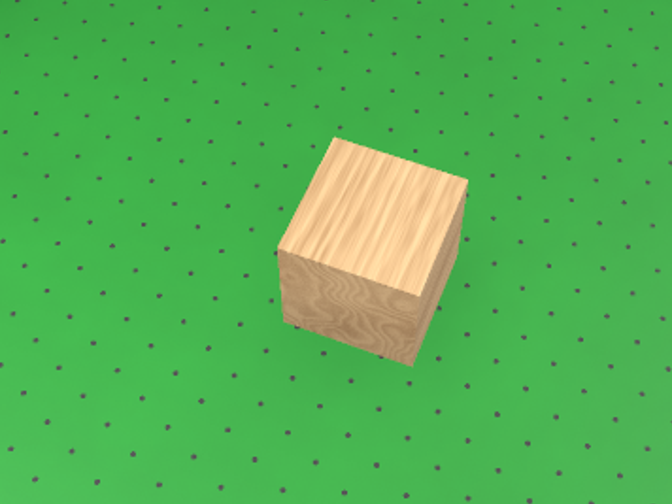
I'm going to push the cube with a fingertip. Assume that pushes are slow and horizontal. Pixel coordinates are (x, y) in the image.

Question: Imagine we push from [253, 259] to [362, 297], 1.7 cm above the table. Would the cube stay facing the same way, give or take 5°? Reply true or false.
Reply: false
